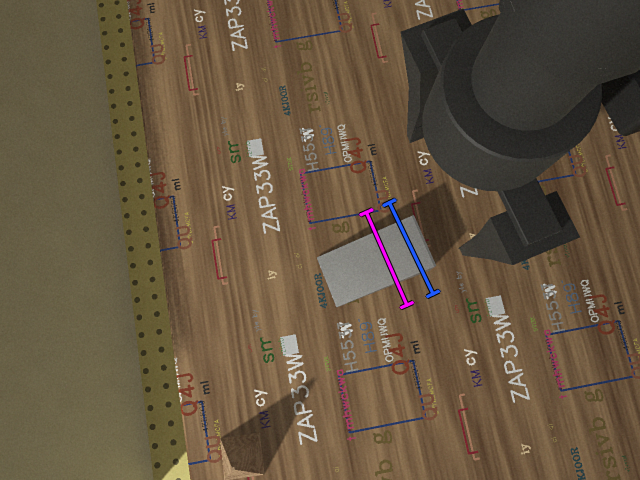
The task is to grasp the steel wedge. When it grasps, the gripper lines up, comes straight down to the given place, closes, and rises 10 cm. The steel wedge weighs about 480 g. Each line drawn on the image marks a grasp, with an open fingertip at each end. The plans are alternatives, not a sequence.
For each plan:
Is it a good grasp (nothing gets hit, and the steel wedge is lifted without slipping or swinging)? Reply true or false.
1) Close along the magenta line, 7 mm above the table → true
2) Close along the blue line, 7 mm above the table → true
